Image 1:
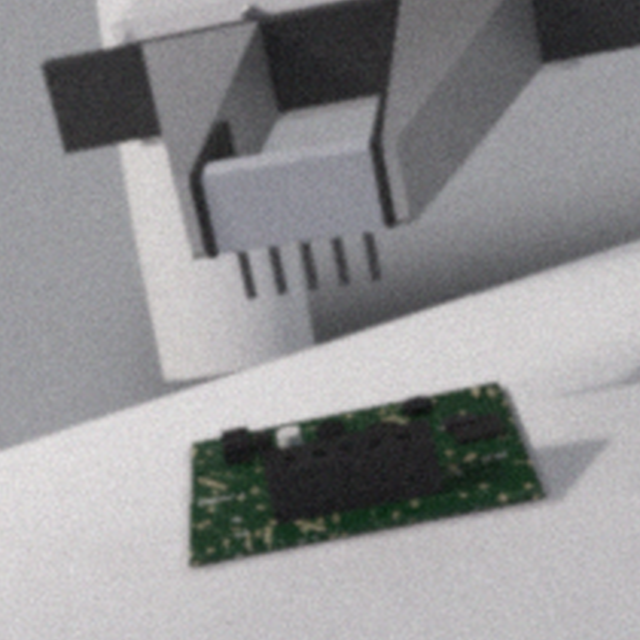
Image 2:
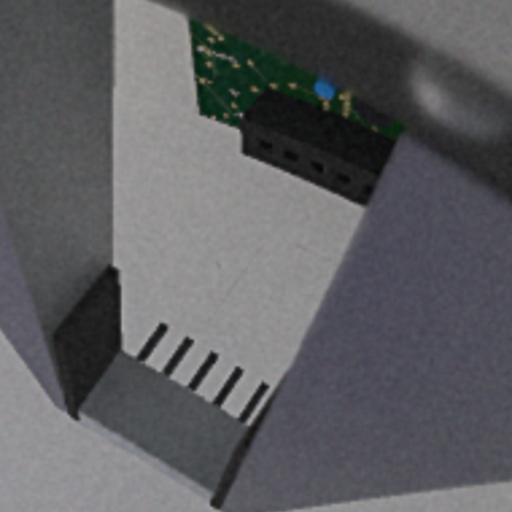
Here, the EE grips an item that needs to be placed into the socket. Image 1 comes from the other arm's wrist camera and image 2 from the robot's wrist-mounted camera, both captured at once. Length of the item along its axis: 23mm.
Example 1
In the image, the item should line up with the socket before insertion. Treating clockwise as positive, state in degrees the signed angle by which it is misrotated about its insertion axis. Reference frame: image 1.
+9°
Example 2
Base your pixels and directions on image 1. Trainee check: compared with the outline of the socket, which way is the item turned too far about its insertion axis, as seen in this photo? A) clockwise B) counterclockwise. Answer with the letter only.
A
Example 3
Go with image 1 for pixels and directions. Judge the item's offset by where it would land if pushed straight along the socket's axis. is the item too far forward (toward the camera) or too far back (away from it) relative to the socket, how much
too far forward, 14 mm
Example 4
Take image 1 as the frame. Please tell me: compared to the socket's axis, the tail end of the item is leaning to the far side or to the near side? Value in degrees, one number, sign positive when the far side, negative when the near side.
0
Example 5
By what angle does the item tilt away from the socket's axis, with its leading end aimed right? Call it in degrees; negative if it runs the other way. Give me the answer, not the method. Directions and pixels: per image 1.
0
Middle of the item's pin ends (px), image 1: (313, 288)
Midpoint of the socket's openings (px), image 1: (347, 446)
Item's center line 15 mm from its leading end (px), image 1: (295, 200)
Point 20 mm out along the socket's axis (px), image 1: (325, 344)
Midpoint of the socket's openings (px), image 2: (316, 167)
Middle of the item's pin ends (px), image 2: (214, 354)
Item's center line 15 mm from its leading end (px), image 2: (168, 421)
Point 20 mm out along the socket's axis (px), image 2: (261, 241)
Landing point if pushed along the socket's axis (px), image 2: (312, 216)
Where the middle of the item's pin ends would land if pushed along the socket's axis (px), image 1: (354, 485)
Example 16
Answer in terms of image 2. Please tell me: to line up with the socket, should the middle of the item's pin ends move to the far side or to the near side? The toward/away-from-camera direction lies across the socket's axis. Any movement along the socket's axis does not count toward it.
Near side
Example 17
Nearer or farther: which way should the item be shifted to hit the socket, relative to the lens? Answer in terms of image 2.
Nearer
